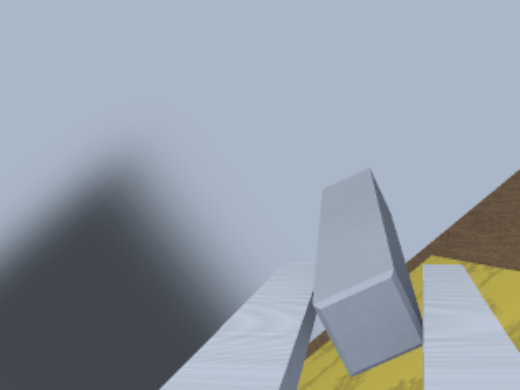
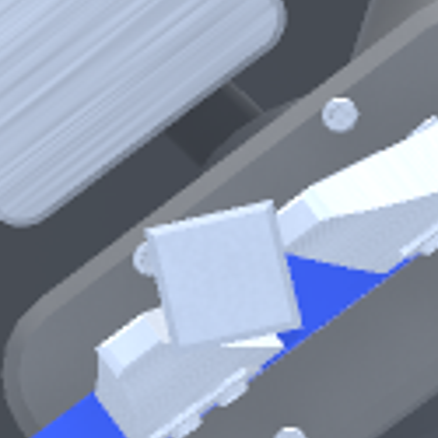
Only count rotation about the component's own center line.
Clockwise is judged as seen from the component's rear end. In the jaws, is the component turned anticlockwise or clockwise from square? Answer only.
anticlockwise
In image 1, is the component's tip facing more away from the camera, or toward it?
away
